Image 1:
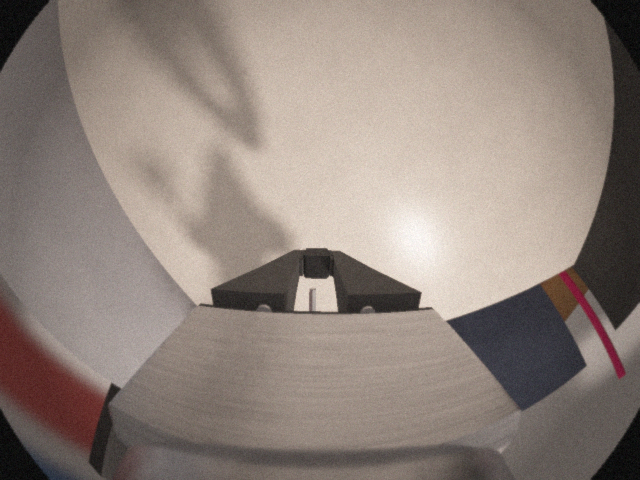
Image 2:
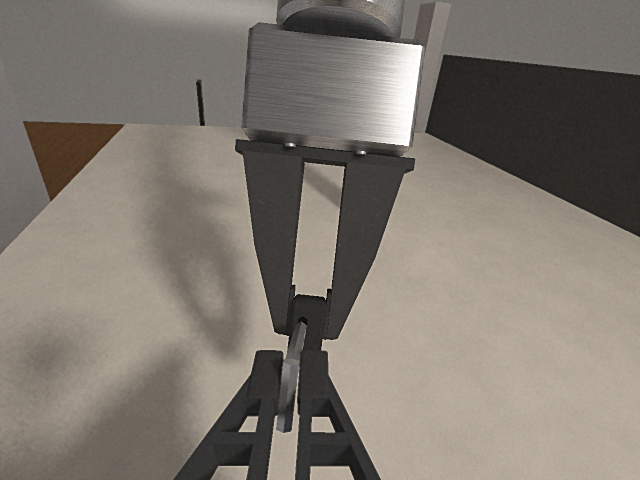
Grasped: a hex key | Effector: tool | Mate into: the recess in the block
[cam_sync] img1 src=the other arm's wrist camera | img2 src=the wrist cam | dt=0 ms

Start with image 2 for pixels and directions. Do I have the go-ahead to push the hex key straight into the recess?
Yes. It's lined up and straight, so guide it straight in.
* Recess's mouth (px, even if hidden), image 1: (312, 274)
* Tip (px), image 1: (312, 288)
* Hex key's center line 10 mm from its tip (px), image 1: (312, 301)
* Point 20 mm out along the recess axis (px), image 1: (312, 301)
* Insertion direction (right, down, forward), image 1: [0.02, -0.99, -0.11]
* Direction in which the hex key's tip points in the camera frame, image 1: [0.02, -0.99, -0.11]
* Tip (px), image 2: (301, 327)
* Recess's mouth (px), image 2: (302, 322)
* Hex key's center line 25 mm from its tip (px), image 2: (297, 343)
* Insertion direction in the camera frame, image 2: [0.00, -0.02, 1.00]
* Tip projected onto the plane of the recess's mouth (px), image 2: (302, 322)
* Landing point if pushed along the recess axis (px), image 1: (312, 274)
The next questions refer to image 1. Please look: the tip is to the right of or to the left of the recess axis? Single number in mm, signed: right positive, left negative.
0.0
